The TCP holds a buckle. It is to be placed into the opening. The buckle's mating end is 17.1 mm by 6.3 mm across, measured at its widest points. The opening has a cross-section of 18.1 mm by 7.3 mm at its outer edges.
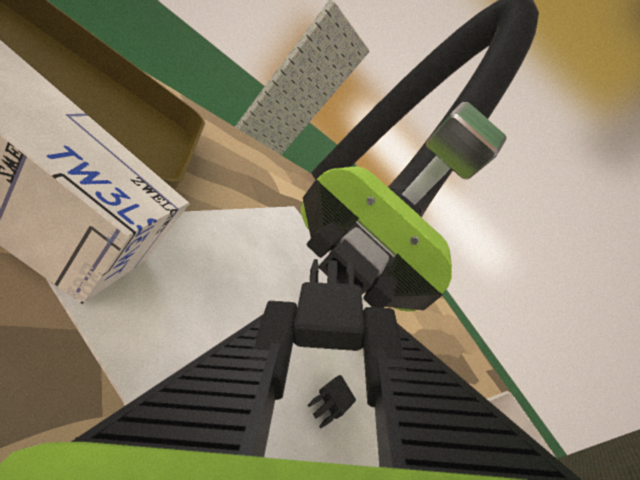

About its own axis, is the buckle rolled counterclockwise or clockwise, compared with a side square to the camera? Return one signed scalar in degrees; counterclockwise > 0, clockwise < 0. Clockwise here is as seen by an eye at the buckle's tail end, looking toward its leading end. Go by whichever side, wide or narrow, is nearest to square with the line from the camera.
0.0
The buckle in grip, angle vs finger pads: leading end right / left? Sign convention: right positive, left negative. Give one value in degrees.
0.0
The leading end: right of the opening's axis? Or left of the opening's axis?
left
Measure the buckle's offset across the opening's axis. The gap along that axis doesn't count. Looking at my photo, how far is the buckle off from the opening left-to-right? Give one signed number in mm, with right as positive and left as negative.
-2.6 mm
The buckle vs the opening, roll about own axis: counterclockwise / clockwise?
counterclockwise
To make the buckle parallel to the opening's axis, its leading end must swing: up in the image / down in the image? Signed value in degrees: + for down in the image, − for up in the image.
+13.0
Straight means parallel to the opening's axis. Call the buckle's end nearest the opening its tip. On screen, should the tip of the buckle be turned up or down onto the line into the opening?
down
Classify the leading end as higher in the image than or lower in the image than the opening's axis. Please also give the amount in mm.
higher, 6.7 mm
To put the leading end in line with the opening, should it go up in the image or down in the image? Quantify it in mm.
down, 6.7 mm
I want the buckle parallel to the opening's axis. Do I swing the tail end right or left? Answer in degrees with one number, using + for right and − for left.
-16.3
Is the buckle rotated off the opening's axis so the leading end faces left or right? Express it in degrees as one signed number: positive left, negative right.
+16.3
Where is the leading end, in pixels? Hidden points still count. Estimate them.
(332,266)
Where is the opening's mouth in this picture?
(344,276)
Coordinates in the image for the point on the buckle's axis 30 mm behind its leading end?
(329,317)
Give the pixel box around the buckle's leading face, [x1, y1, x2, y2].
[313, 258, 352, 274]
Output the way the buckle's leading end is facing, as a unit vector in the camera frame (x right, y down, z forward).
[0.06, -0.49, 0.87]
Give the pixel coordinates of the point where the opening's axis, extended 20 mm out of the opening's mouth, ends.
(328,294)
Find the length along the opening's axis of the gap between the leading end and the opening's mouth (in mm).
8.0 mm
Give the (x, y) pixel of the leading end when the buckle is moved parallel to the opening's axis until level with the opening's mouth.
(338,260)
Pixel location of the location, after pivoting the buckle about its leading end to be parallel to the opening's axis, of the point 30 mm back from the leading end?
(302,296)
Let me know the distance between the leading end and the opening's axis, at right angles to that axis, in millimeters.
7.2 mm
